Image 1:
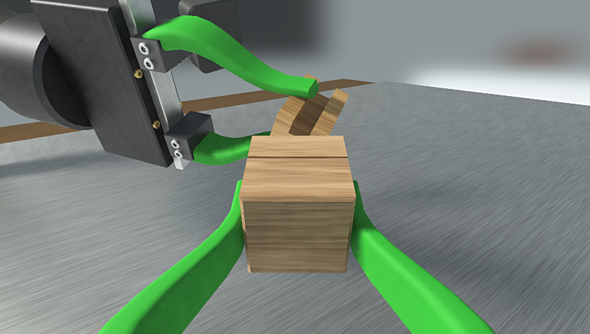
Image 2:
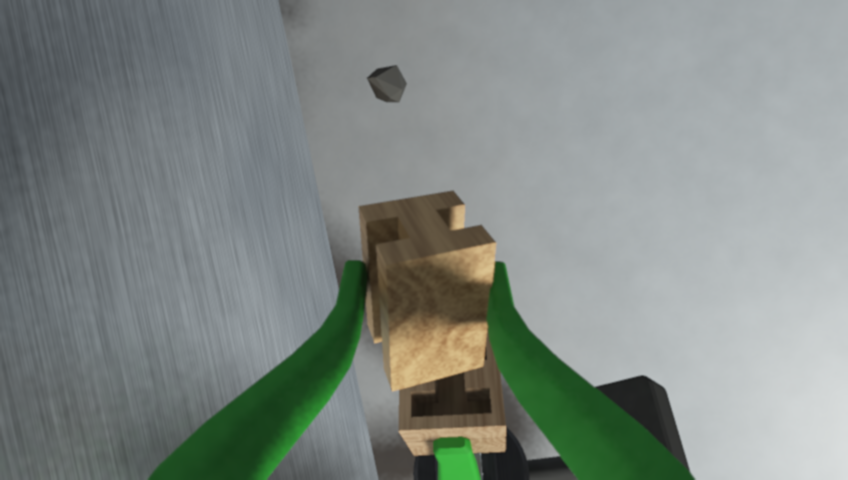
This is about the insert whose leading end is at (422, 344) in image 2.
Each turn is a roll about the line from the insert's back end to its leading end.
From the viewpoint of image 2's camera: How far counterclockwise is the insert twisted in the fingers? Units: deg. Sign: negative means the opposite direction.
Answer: 20
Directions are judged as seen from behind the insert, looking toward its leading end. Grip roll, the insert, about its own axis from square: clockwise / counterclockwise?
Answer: counterclockwise
